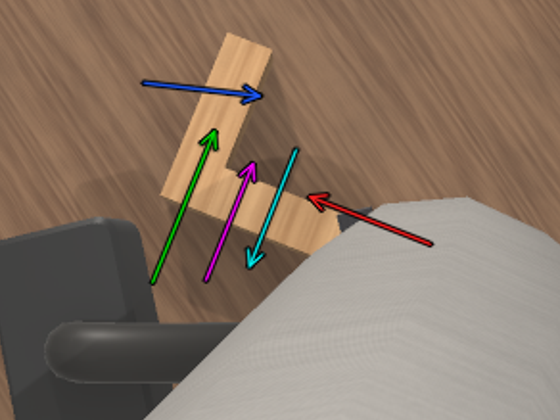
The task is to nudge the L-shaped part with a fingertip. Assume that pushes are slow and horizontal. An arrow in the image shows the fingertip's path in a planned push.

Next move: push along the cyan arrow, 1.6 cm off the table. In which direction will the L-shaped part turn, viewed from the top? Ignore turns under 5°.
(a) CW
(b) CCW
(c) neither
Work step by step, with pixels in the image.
The push goes from (296, 149) to (249, 266).
In the image, it goes mostly down.
The center of mass is at (251, 171).
The push's line passes right of the center of mass.
Pushing down, right of the center of mass, turns it clockwise.
Answer: a
